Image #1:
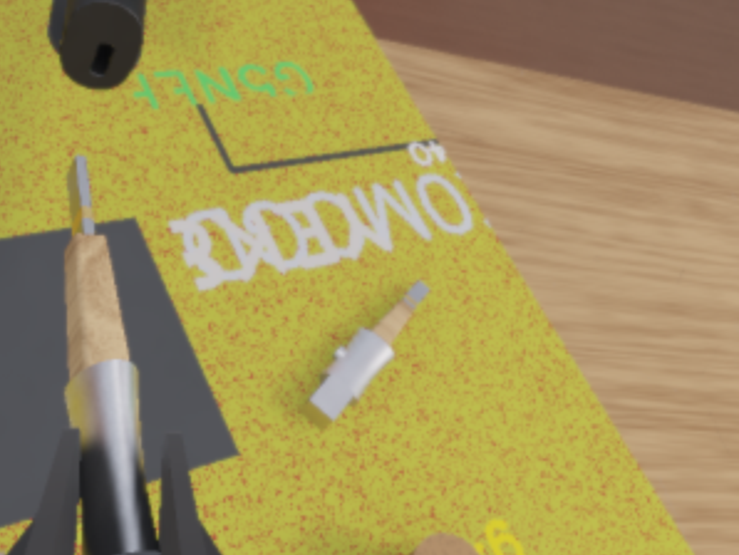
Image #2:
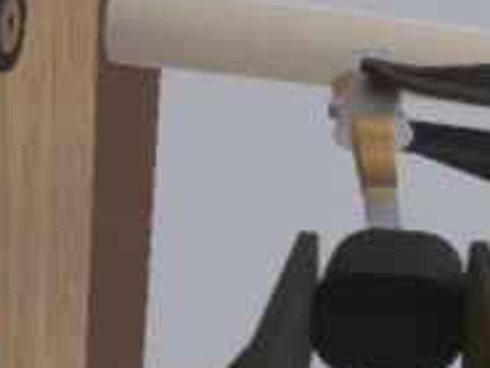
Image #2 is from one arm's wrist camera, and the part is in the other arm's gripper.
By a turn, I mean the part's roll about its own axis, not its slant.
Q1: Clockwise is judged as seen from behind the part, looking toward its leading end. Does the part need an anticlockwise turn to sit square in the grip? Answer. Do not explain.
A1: yes
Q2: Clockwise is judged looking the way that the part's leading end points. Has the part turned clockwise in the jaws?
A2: yes
